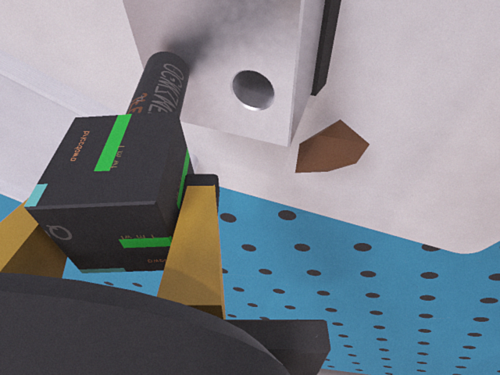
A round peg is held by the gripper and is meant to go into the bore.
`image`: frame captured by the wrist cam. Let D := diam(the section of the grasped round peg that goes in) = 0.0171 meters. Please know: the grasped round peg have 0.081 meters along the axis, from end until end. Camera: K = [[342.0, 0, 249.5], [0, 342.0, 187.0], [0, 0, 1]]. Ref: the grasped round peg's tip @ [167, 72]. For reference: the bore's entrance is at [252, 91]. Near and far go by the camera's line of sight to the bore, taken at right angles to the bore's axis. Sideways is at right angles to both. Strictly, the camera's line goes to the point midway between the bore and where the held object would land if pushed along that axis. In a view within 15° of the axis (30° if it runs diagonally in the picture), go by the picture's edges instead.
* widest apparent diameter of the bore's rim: 45 px
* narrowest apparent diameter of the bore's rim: 34 px
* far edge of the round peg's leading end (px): [160, 88]
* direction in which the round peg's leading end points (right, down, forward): [0.00, -0.74, 0.68]
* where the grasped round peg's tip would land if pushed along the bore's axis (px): [173, 65]
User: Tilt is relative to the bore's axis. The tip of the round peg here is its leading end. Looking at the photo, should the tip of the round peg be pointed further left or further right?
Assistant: It should be pointed further right.
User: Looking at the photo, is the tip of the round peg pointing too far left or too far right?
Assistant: It's pointing too far left.
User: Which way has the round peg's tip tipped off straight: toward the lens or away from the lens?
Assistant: Away from the lens, by 16°.
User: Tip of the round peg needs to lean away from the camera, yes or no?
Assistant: No
